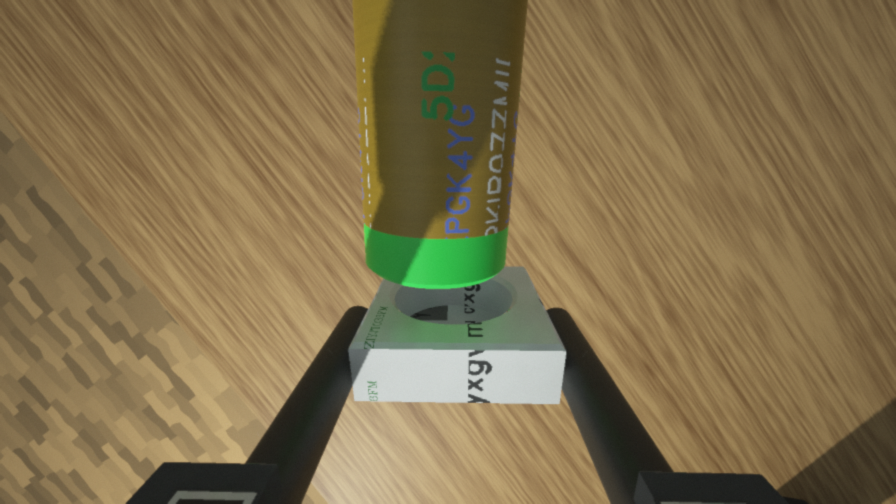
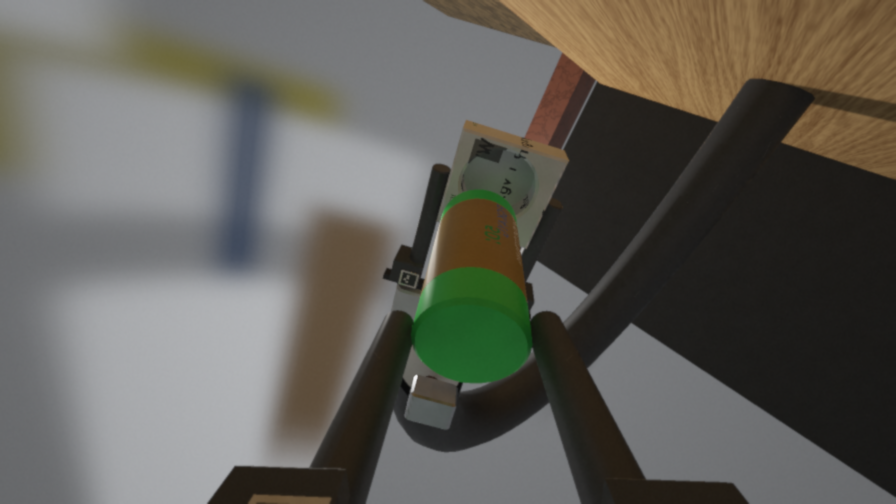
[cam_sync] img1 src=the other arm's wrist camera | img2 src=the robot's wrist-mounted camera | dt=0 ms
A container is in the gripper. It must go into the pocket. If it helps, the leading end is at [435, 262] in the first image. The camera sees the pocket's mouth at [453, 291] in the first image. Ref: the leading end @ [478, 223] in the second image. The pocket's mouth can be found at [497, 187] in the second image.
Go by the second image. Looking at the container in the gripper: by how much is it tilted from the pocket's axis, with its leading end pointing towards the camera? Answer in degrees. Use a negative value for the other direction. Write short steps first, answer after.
If it were straight, the container would be seen about 29° from end-on
It's seen about 28° from end-on
Its back end leans 29 - 28 = 1° closer to the camera, so its leading end points farther from the camera
Final answer: -1
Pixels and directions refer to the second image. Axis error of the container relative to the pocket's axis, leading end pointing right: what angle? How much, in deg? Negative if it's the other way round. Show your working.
Leading end at [478, 223]
50 mm back along its center line: [475, 266]
If it were straight, that would be at [472, 267]
The difference has a component of 3.3 px right
At about 1.86 px/mm, that's 3.3 / 1.86 = 1.8 mm
Its back end leans asin(1.8 / 50) = 2° that way, so its leading end points left
Final answer: -2
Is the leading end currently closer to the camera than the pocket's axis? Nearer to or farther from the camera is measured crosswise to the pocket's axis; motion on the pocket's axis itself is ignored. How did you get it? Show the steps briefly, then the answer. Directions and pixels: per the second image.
The second image: leading end at [478, 223], pocket at [497, 187]
The first image: leading end at [435, 262], pocket at [453, 291]
Let g be the gap along the axis, d the offset away from the second image's camera, and s the offset to the right in the second image
s ≈ -10.3 mm
In the second image it looks 23.2 mm out along the axis: 0.39 g + 0.92 d + 0.05 s = 23.2
In the first image it looks 10.2 mm out along the axis: 0.9 g - 0.43 d + 0.1 s = 10.2
Solving: g = 20.6 mm, d = 17.0 mm
Final answer: No
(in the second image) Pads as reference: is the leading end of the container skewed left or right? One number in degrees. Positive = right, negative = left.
3
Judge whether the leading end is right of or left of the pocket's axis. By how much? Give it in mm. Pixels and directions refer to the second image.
Left, 10.3 mm
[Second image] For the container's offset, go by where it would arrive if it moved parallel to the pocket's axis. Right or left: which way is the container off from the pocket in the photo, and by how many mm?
Left, 10.3 mm
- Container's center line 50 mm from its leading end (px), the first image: [438, 113]
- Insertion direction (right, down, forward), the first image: [0.00, 0.94, 0.33]
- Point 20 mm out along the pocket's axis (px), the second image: [496, 200]
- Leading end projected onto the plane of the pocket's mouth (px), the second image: [480, 209]
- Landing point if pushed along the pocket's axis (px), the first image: [436, 313]
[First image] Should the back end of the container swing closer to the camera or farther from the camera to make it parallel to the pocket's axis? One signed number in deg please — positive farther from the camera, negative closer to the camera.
-1
